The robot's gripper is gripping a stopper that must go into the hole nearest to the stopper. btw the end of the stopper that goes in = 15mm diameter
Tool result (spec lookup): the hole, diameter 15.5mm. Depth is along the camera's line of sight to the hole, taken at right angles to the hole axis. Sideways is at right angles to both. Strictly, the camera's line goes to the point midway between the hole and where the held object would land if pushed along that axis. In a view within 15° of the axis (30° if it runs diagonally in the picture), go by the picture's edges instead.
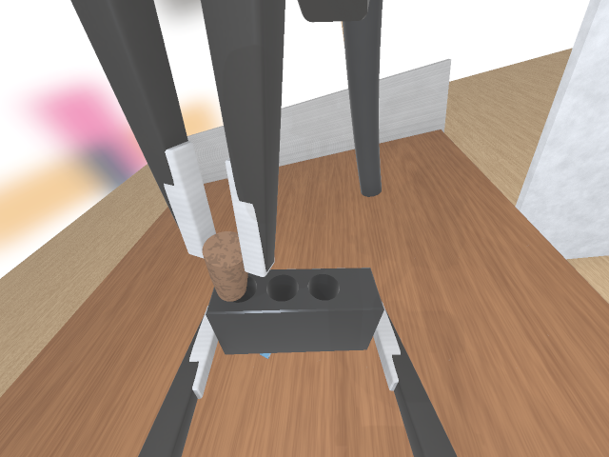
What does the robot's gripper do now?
Swing the stopper's rear end 4° to the left and 11° further from the camera, pivoting on its leading end. Shift the stopper 4 mm to the right and 3 mm further from the camera. Then guide it straight in.
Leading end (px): (231, 287)
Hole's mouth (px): (240, 288)
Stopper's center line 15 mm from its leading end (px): (229, 270)
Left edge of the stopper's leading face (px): (217, 292)
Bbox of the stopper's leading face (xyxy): [216, 275, 246, 301]
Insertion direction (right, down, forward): [-0.02, 0.77, 0.64]
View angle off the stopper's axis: 28°
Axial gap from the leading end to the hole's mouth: 7 mm
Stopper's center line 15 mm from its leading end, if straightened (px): (225, 265)
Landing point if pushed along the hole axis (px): (234, 296)
